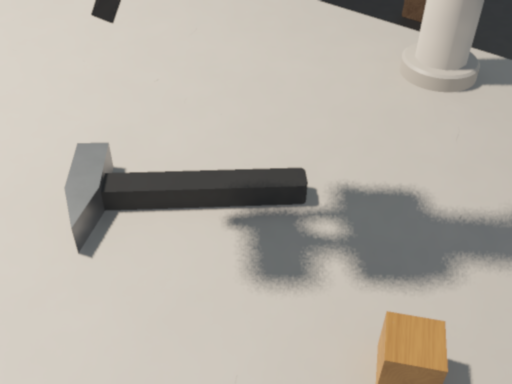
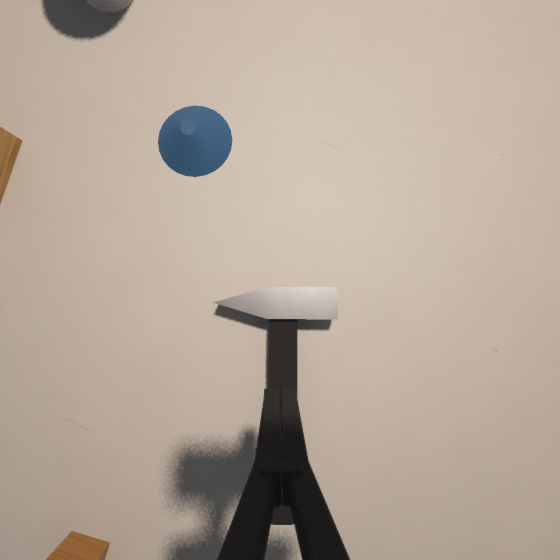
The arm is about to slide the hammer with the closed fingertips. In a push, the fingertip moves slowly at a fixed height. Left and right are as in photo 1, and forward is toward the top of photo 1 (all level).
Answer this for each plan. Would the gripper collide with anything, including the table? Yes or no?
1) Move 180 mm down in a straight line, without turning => Yes
